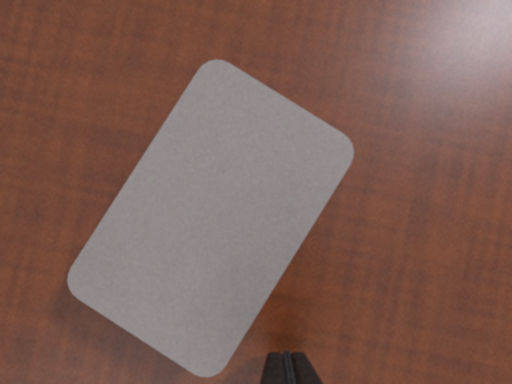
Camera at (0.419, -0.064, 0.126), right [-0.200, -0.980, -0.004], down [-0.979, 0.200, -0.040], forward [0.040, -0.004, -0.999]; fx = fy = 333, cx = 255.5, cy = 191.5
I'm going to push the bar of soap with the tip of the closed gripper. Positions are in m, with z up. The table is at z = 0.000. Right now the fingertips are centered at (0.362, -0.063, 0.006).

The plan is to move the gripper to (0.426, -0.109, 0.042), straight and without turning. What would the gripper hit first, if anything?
Nothing

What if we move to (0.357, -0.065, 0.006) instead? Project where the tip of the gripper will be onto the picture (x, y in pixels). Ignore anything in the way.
(292, 375)

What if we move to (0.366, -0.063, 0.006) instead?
(284, 350)

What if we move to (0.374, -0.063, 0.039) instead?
(288, 376)
